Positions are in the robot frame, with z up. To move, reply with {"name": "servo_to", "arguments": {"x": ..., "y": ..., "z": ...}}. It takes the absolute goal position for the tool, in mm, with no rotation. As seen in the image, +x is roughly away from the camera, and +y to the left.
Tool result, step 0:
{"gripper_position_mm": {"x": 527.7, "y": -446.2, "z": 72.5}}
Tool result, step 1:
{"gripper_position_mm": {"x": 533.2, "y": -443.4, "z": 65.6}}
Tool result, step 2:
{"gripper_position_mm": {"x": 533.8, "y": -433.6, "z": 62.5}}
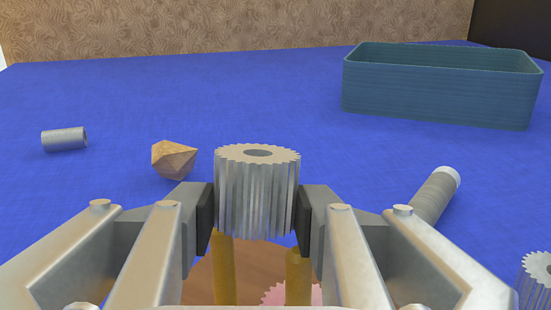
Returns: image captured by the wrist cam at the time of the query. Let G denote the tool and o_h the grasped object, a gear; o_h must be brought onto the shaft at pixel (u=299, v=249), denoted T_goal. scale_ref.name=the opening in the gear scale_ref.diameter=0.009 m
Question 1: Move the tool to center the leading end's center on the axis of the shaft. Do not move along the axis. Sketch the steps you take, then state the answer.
Now at {"x": 533.8, "y": -433.6, "z": 62.5}
Move by {"x": -6.2, "y": -14.0, "z": 0.0}
x: 533.8 - 6.2 = 527.6
y: -433.6 - 14.0 = -447.6
z: 62.5 + 0.0 = 62.5
So: {"name": "servo_to", "arguments": {"x": 527.6, "y": -447.6, "z": 62.5}}

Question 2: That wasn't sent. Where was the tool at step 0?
{"x": 527.7, "y": -446.2, "z": 72.5}

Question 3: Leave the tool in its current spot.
{"name": "servo_to", "arguments": {"x": 533.8, "y": -433.6, "z": 62.5}}
